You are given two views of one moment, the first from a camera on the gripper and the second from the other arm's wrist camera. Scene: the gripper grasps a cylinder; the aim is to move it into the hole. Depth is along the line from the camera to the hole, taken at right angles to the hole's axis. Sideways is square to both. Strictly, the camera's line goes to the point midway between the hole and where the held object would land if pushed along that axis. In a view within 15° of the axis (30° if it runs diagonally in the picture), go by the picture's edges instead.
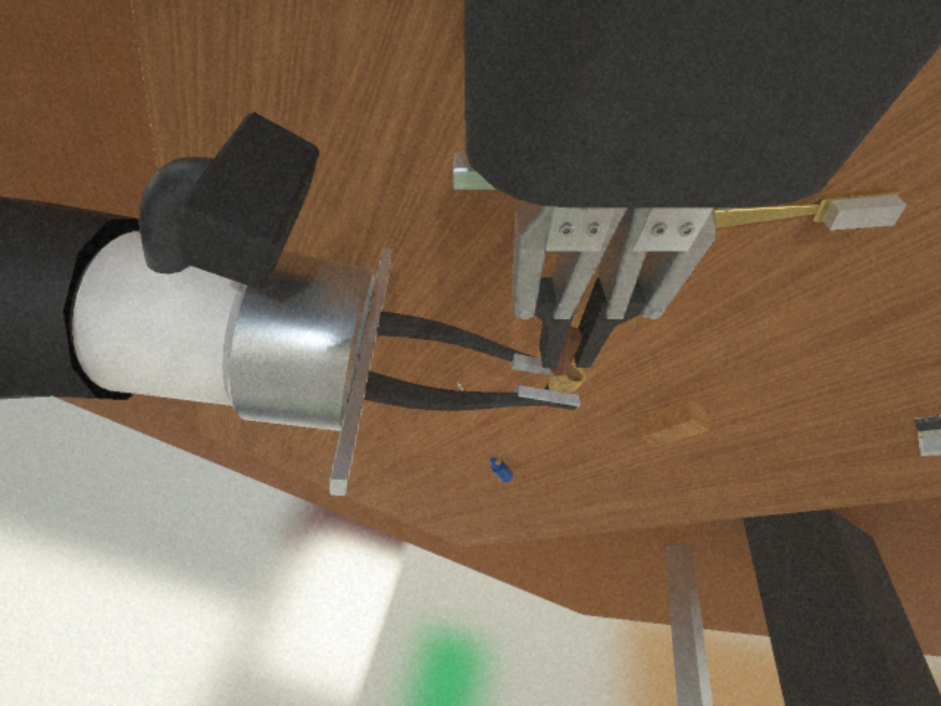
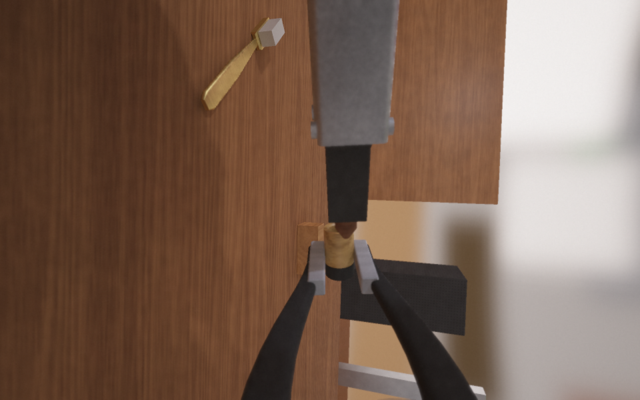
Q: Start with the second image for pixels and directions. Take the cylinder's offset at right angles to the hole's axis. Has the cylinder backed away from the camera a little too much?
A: No

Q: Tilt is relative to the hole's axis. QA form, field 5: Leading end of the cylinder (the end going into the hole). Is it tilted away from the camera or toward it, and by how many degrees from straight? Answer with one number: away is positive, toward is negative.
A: 12°

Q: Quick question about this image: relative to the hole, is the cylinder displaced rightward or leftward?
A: It's displaced rightward.

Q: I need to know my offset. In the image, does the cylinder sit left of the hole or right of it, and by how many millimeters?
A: Right of it, 3.2 mm

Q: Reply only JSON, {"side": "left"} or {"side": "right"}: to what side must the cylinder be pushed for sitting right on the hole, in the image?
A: {"side": "left"}
